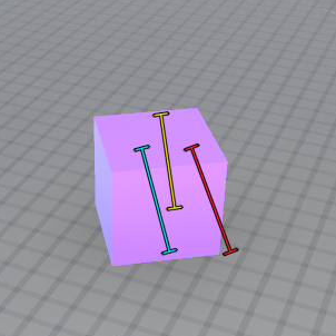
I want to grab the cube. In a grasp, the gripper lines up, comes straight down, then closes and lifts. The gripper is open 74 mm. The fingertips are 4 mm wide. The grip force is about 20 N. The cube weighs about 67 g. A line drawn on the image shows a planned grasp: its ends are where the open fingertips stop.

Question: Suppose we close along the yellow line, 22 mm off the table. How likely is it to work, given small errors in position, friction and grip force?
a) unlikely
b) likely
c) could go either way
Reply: a
